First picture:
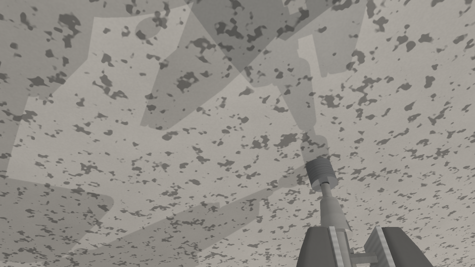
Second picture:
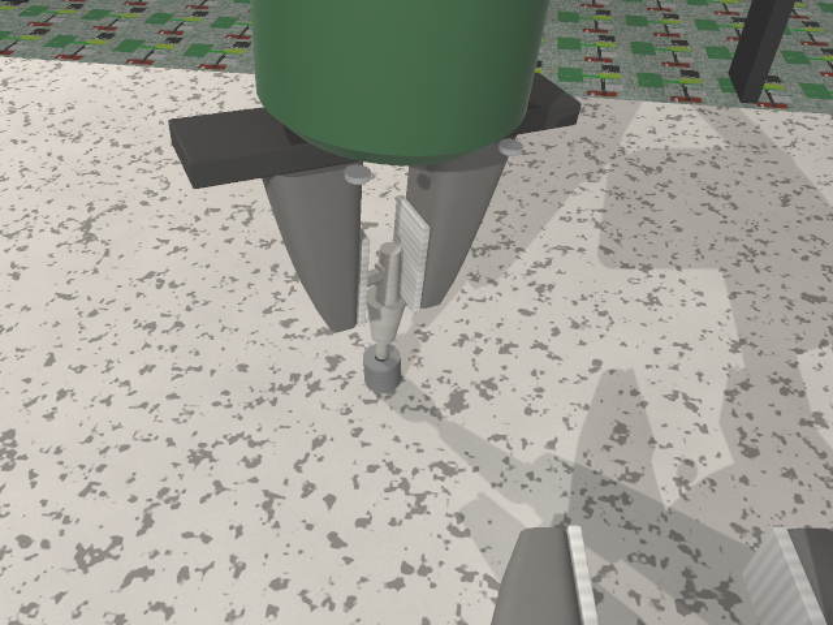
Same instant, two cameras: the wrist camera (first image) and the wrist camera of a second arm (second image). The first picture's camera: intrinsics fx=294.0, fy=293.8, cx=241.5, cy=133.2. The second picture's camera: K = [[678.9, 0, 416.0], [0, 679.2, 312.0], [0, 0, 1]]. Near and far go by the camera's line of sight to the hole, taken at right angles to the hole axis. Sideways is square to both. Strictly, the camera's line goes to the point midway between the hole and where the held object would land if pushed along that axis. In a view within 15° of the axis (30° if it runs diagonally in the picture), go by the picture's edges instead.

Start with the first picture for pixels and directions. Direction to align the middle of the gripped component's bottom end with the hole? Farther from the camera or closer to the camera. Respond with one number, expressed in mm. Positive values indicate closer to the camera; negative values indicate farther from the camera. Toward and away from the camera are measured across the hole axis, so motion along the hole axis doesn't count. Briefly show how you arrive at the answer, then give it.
The first picture: tip at (324, 185), hole at (324, 184)
The second picture: tip at (381, 355), hole at (381, 356)
Let g be the gap along the axis, d the offset away from the first picture's camera, and s the offset to the right in the first picture
s ≈ 0.0 mm
In the first picture it looks 0.5 mm out along the axis: 0.84 g + 0.54 d = 0.5
In the second picture it looks 0.0 mm across the axis (right is positive): -0.69 d - 0.72 s = 0.0
Solving: g = 0.6 mm, d = 0.0 mm
=> 0.0
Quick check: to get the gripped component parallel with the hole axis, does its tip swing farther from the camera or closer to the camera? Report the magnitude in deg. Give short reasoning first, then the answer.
Tip at (324, 185)
30 mm back along its center line: (341, 255)
If it were straight, that would be at (349, 255)
The difference has a component of 1.6 px closer to the camera
At about 1.11 px/mm, that's 1.6 / 1.11 = 1.4 mm
Its tail end leans asin(1.4 / 30) = 3° that way, so its tip points farther from the camera
=> Closer, 3°
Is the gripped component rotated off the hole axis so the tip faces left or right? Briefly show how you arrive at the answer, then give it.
Tip at (324, 185)
30 mm back along its center line: (341, 255)
If it were straight, that would be at (349, 255)
The difference has a component of 7.1 px left
At about 2.92 px/mm, that's 7.1 / 2.92 = 2.4 mm
Its tail end leans asin(2.4 / 30) = 5° that way, so its tip points right
=> Right
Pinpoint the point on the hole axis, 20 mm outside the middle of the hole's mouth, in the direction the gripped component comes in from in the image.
(339, 227)
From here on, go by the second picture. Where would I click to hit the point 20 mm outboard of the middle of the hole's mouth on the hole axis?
(379, 307)
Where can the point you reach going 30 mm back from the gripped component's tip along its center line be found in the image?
(388, 276)
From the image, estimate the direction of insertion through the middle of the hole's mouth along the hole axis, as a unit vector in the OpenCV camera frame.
[0.00, 0.72, 0.69]
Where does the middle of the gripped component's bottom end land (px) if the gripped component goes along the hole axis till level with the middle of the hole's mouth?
(381, 356)
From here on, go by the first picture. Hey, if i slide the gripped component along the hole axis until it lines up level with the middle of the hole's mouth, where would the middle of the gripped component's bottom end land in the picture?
(324, 184)
